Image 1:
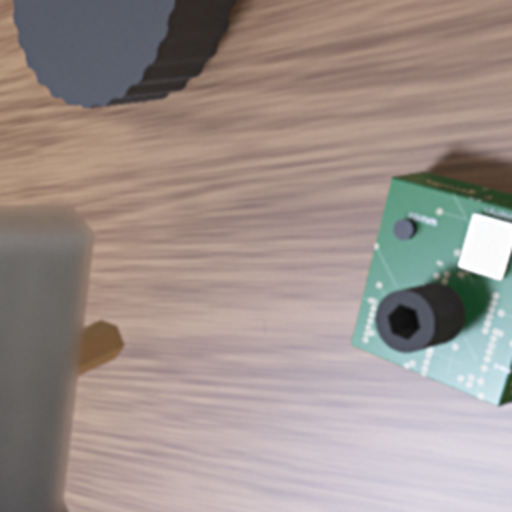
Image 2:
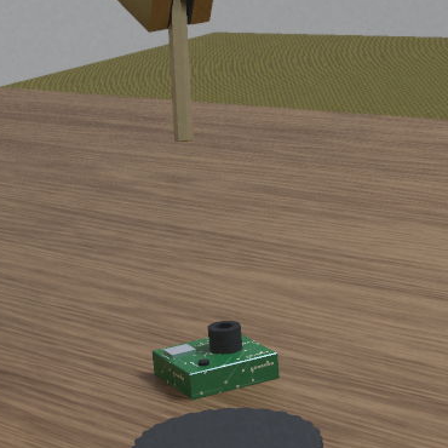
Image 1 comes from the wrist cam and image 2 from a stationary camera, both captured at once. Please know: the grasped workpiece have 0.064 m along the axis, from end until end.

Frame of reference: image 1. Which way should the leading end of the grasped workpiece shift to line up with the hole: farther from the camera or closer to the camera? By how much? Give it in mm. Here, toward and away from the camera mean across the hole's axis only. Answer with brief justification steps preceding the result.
Image 1: tip at [110, 338], hole at [403, 321]
Image 2: tip at [183, 141], hole at [224, 326]
Let g be the gap along the axis, d the offset away from image 1's camera, and s the offset downward in image 1
s ≈ -9.1 mm
In image 1 it looks 40.1 mm out along the axis: 0.6 g + 0.8 d + 0.03 s = 40.1
In image 2 it looks 66.6 mm out along the axis: 0.95 g - 0.17 d + 0.27 s = 66.6
Solving: g = 72.1 mm, d = -3.6 mm
=> 3.6 mm farther

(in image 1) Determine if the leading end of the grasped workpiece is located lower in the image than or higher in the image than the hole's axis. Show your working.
Tip at [110, 338], hole at [403, 321]
Gap along the axis ≈ 72.2 mm
Pushed straight in, it lands at [409, 270]
Its miss has a component of 48.9 px up in the image
Scale that way ≈ 5.36 px/mm
Offset = 48.9 / 5.36 = 9.1 mm
=> higher
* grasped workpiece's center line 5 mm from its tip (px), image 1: [88, 348]
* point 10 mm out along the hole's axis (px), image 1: [368, 331]
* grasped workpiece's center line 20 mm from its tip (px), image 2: [180, 84]
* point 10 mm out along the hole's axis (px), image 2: [221, 300]
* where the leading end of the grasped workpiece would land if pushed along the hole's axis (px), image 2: [202, 332]

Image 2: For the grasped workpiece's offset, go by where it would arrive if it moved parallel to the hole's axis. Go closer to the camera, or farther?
Farther.
